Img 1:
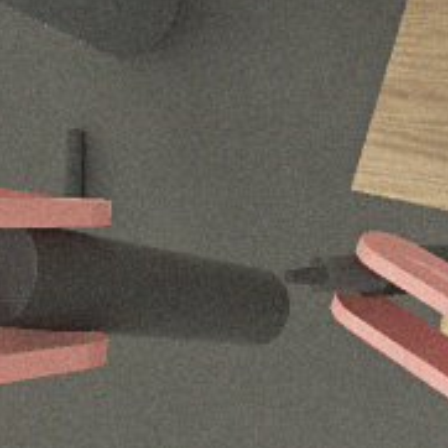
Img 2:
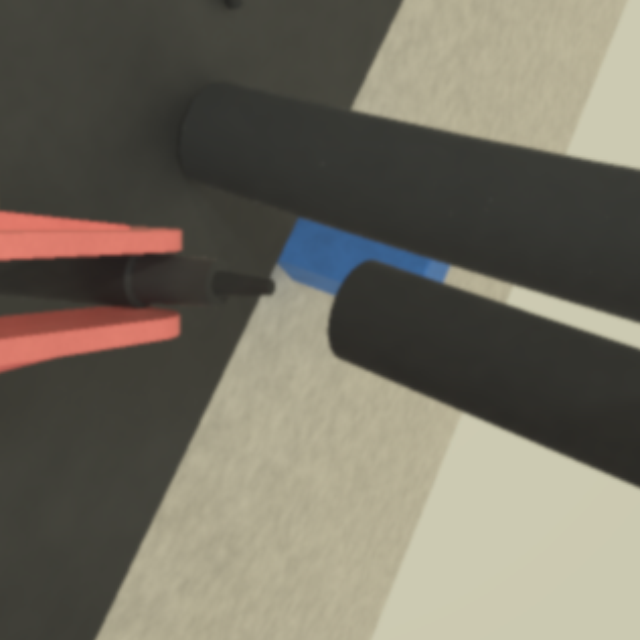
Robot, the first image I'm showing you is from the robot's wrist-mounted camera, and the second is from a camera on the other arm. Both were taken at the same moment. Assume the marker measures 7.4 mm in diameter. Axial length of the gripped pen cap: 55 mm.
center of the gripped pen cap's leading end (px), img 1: (256, 307)
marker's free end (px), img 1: (288, 276)
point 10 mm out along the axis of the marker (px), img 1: (246, 279)
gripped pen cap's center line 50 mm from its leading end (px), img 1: (26, 275)
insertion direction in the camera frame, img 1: [0.74, 0.01, 0.67]
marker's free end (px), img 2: (271, 287)
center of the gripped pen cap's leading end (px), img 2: (356, 308)
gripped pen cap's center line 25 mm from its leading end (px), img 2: (574, 392)
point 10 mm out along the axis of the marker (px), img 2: (340, 292)
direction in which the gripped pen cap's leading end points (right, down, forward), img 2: [-0.76, -0.25, 0.60]
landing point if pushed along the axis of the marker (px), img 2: (237, 298)
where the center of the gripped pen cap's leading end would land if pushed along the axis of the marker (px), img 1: (324, 300)

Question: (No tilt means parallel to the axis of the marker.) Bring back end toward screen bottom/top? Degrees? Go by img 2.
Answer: Toward screen top, 14.3°

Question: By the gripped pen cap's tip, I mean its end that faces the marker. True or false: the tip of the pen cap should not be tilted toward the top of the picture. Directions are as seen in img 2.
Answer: True

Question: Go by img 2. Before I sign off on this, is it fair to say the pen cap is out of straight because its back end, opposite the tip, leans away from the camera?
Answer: No

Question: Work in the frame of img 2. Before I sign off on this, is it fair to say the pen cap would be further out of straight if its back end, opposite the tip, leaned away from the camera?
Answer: No

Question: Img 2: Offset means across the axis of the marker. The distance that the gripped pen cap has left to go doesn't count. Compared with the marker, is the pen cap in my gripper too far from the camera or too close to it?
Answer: It's too close to the camera.

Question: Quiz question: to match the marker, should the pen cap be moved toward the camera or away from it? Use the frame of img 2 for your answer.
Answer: Away from it

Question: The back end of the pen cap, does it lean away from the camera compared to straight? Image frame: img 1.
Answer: No

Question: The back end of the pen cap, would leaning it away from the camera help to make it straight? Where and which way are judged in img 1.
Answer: Yes
